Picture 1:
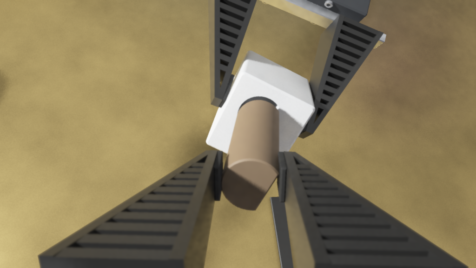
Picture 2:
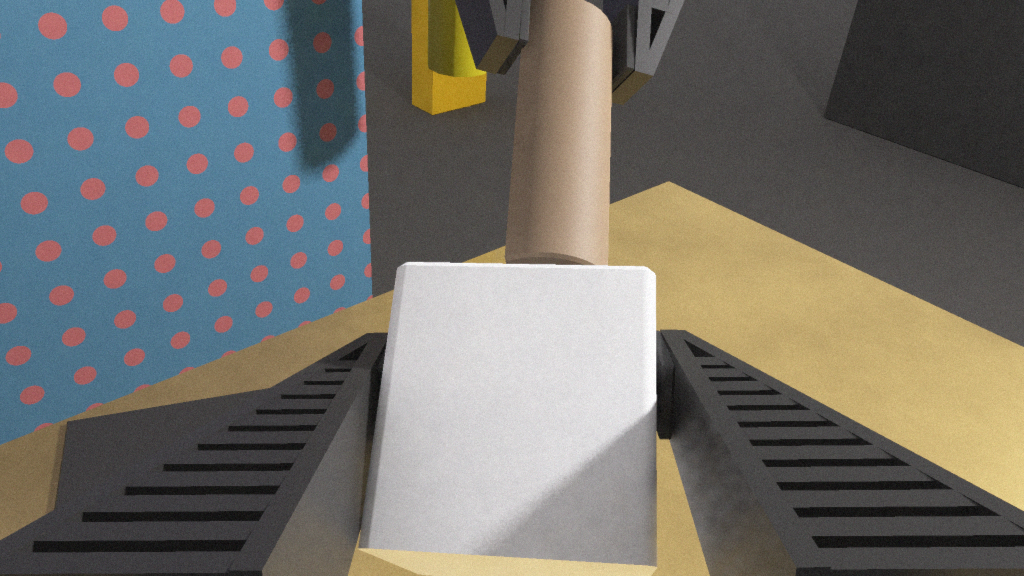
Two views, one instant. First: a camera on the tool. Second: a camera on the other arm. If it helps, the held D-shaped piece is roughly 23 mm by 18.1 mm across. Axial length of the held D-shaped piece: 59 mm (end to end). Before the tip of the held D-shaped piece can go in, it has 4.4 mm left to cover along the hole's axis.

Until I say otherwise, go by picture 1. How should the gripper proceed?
It's lined up and straight, so push it straight in.
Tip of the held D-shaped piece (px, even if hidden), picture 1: [258, 120]
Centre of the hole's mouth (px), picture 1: [259, 117]
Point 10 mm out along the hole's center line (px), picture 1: [258, 125]
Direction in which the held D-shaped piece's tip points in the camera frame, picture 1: [0.10, -0.44, 0.89]
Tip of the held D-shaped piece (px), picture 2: [544, 283]
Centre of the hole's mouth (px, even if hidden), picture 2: [543, 304]
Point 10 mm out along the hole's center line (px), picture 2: [546, 255]
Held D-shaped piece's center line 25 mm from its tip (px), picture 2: [551, 167]
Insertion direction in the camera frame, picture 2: [-0.07, 0.91, -0.41]
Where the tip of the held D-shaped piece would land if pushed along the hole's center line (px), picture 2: [543, 304]
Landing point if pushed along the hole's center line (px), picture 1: [259, 117]
